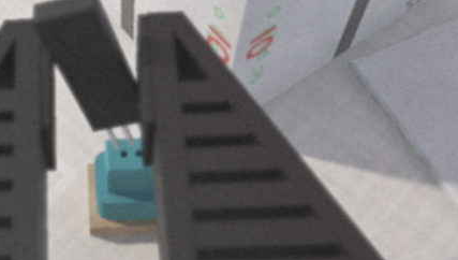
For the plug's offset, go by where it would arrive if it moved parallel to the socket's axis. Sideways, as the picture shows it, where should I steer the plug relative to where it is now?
Further right
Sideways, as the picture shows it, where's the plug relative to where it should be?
Too far left
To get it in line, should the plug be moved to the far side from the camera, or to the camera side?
To the far side from the camera, 1.1 mm.
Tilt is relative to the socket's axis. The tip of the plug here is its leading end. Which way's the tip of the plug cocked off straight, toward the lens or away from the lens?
Toward
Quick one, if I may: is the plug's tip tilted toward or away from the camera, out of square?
Toward
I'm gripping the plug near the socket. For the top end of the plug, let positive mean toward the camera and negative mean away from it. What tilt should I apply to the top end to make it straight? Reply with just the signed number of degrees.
4
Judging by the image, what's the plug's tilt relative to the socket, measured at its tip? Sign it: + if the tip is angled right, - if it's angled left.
16°
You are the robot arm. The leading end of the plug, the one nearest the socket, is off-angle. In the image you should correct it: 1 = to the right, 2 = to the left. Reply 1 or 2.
2
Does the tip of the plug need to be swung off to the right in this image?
No.
